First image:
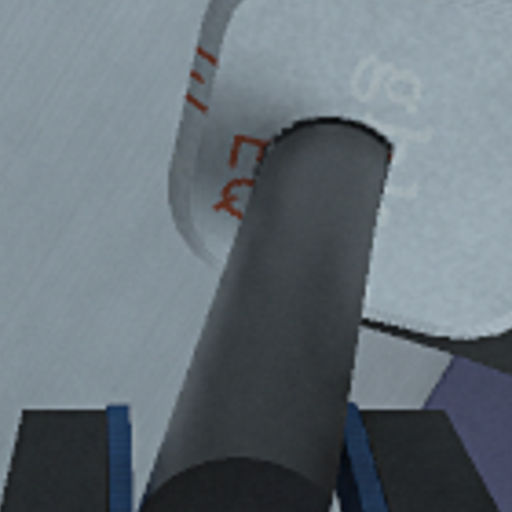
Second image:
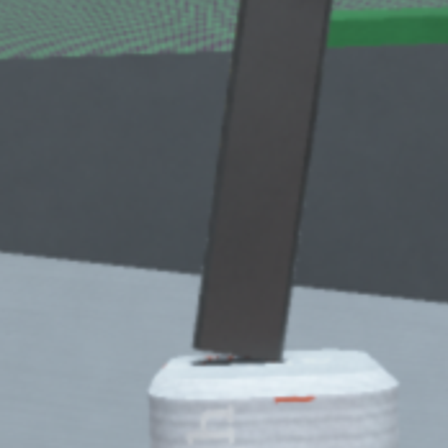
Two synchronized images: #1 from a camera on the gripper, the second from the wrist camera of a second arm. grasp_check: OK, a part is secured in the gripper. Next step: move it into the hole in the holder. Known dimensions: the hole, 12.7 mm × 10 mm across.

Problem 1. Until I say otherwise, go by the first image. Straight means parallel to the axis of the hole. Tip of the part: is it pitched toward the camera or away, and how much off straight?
Away, 10°
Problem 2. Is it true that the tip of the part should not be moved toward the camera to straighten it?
No
